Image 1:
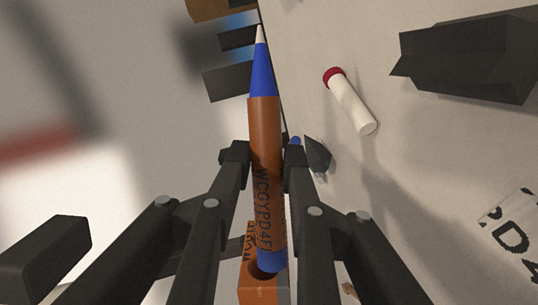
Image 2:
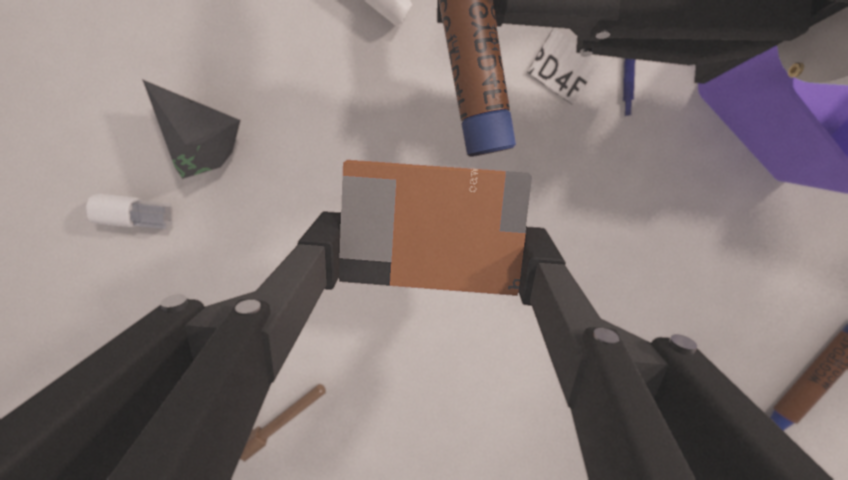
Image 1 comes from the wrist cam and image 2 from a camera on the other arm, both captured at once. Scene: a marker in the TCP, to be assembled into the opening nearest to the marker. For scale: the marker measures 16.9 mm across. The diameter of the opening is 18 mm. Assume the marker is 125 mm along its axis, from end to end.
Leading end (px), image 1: (272, 264)
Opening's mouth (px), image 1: (264, 265)
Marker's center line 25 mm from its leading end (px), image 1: (270, 222)
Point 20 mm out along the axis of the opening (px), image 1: (261, 239)
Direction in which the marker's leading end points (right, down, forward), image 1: [0.05, 0.99, 0.15]
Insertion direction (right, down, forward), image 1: [0.08, 0.91, 0.41]
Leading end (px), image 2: (491, 152)
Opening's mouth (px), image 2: (477, 169)
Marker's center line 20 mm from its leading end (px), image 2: (481, 92)
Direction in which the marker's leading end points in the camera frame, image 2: [0.20, 0.97, 0.15]
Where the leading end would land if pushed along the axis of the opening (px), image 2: (489, 170)
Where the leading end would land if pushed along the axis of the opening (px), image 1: (273, 272)
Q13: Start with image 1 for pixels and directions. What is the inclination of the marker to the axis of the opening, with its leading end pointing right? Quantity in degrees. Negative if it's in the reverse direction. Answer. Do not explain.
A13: -2
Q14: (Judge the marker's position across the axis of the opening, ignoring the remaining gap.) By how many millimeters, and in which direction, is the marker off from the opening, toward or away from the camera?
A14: 5 mm toward the camera
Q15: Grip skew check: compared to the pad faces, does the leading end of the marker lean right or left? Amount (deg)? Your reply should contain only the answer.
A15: 8° right
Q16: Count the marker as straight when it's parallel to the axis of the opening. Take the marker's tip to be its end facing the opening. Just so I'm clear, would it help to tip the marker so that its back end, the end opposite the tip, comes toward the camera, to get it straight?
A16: Yes
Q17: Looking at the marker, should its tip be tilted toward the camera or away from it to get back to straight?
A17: away
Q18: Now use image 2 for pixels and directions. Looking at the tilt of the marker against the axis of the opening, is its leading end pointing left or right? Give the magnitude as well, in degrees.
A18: 16° right
